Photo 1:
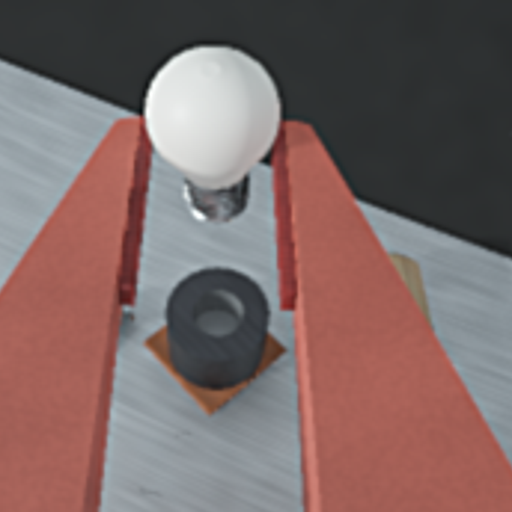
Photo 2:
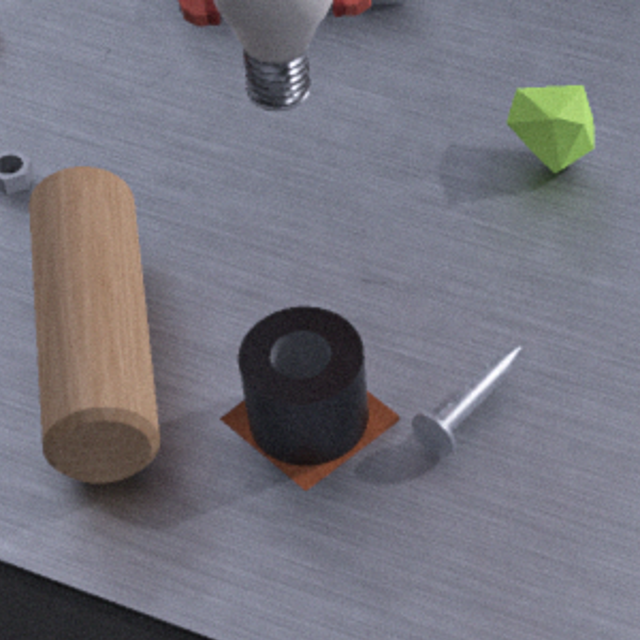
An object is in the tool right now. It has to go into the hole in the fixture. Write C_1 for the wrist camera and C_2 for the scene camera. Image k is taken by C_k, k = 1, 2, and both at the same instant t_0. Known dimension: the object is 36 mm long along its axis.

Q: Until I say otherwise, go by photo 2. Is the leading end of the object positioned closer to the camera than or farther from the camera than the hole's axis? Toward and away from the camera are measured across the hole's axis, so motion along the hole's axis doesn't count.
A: Farther
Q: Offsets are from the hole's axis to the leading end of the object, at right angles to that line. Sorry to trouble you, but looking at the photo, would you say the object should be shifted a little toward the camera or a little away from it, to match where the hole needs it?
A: toward
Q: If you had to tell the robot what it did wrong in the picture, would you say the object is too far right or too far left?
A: I'd say it's too far right.
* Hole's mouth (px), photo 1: (217, 312)
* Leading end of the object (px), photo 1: (217, 197)
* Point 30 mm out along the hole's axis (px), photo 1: (220, 256)
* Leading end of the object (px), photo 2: (278, 90)
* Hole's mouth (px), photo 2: (300, 354)
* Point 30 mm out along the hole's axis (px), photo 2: (288, 259)
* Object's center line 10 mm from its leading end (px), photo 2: (276, 48)
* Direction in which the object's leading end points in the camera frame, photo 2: [0.01, 0.56, 0.83]
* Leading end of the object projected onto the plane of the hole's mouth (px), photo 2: (306, 326)
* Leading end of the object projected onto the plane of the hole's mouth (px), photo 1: (212, 340)
